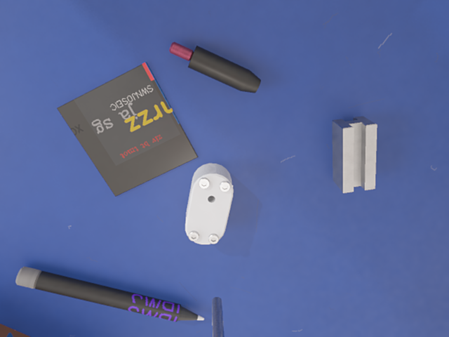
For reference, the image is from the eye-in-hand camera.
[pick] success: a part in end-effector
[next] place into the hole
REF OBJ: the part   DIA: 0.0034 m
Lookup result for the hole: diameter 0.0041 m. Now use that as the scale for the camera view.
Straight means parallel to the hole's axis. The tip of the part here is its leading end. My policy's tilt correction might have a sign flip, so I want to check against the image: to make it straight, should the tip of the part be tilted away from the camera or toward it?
The tip should be tilted toward the camera.
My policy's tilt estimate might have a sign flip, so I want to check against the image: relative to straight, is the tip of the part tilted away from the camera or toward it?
The tip is tilted away from the camera.
